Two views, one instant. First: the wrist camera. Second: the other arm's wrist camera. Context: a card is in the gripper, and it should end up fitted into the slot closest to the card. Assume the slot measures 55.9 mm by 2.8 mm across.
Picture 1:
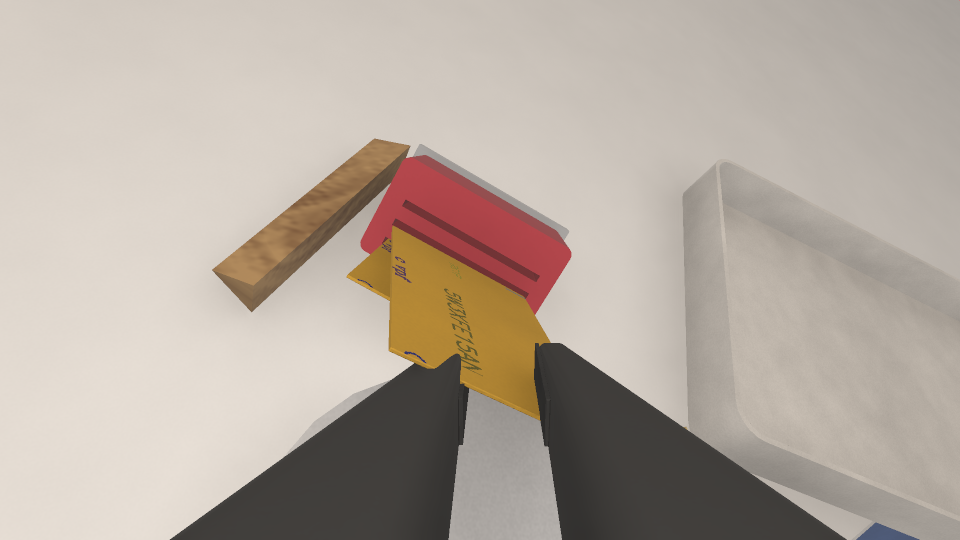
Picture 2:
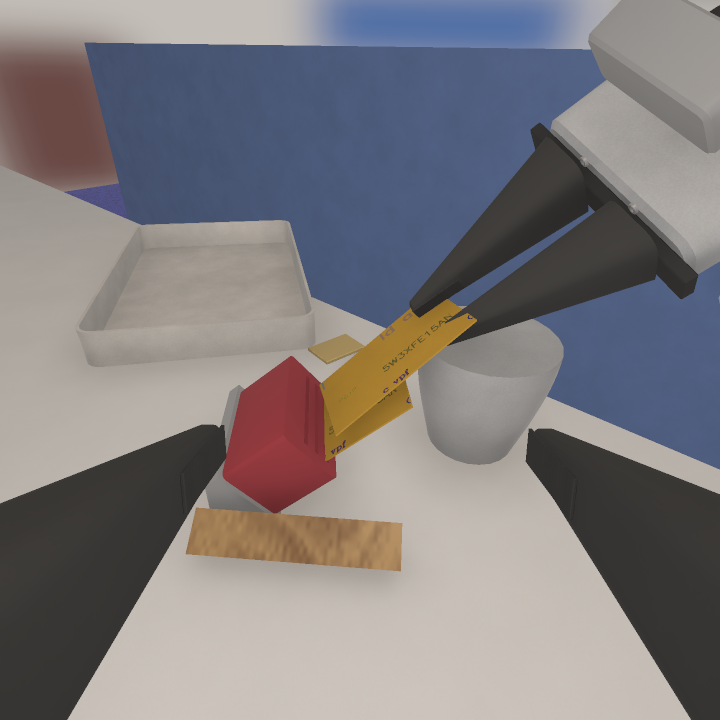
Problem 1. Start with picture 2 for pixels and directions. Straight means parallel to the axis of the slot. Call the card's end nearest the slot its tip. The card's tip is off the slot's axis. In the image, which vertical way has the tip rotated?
Down

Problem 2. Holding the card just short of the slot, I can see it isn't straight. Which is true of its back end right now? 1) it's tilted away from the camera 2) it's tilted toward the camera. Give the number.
1

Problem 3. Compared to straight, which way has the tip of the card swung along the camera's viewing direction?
Toward the camera

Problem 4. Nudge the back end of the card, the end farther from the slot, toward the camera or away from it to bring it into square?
Toward the camera
